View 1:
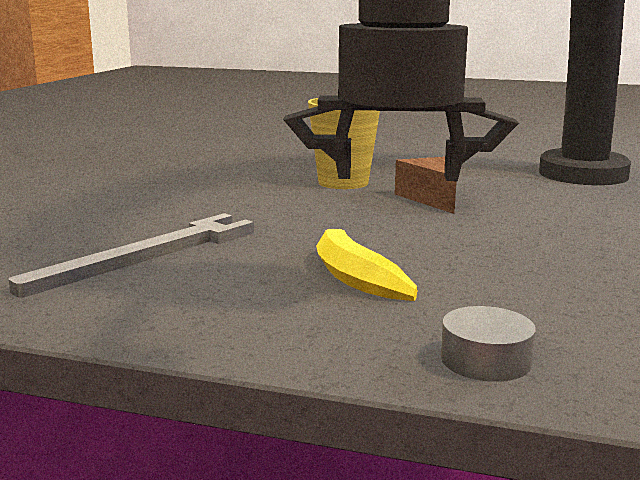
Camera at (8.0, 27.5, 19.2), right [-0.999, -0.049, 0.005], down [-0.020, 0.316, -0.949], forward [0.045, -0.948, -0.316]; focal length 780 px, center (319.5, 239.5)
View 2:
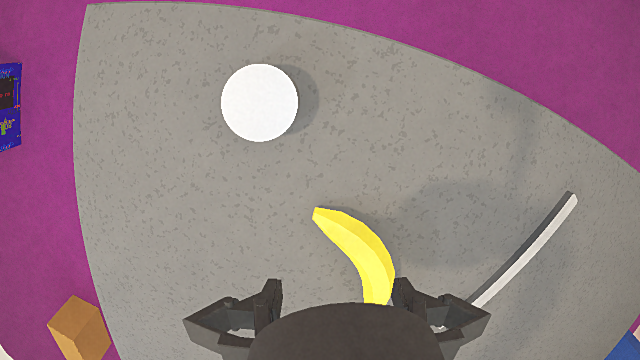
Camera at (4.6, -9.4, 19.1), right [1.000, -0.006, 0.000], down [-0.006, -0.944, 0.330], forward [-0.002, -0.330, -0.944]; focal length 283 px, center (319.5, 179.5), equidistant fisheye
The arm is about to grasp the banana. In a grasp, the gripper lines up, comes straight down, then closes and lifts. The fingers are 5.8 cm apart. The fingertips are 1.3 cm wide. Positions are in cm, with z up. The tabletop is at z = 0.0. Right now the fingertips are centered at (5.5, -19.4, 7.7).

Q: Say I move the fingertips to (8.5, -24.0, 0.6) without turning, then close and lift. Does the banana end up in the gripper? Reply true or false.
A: true

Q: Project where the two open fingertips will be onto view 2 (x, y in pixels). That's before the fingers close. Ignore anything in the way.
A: (333, 273) and (402, 271)

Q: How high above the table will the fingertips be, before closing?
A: 0.6 cm
